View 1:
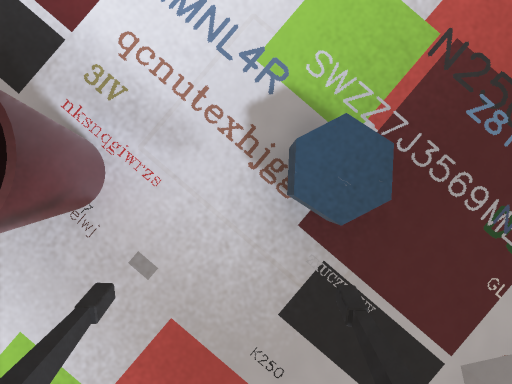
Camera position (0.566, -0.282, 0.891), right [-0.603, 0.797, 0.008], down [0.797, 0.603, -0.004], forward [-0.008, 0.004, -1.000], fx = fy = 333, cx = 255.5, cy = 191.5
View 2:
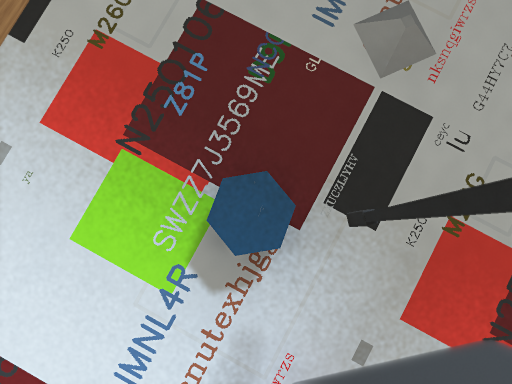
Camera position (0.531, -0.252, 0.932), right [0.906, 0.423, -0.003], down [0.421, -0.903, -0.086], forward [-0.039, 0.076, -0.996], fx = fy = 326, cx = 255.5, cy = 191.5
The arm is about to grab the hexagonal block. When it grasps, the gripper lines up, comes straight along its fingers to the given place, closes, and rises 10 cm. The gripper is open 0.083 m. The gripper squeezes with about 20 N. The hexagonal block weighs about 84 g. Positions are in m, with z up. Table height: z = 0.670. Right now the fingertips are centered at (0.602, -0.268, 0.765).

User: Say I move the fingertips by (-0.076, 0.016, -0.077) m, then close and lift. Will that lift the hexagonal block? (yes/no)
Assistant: yes
